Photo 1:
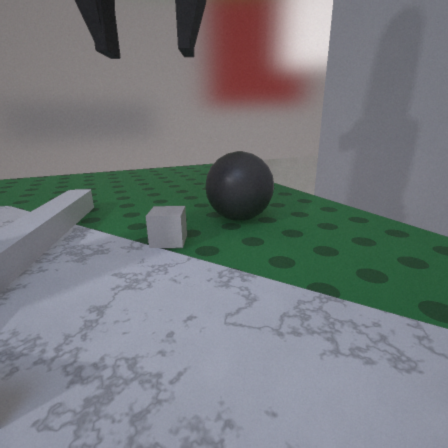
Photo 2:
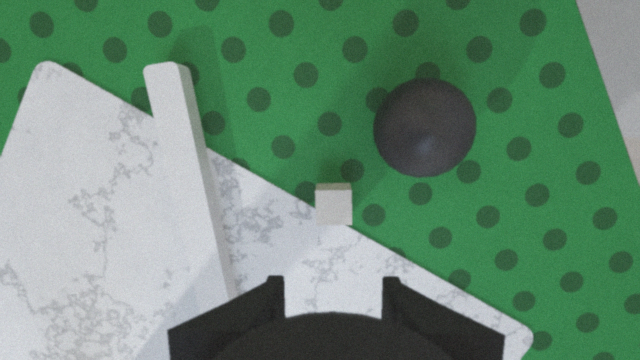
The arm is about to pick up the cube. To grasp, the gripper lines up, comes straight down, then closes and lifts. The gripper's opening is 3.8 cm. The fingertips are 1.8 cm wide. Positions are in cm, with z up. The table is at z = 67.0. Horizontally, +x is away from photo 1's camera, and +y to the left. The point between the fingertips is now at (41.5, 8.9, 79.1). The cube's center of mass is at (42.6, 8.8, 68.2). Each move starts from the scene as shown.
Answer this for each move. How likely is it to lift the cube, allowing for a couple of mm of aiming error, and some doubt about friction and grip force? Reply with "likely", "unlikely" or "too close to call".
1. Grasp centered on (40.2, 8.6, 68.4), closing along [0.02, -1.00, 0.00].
unlikely
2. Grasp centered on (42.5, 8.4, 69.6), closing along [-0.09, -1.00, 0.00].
unlikely
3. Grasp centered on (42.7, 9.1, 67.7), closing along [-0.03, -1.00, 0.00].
likely
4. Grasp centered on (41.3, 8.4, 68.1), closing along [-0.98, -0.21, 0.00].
unlikely
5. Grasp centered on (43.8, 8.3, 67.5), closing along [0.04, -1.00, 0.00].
too close to call
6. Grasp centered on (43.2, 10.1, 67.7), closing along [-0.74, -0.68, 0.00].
unlikely
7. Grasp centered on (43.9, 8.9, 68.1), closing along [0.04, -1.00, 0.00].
likely
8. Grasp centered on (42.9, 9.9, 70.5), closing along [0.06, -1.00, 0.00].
unlikely
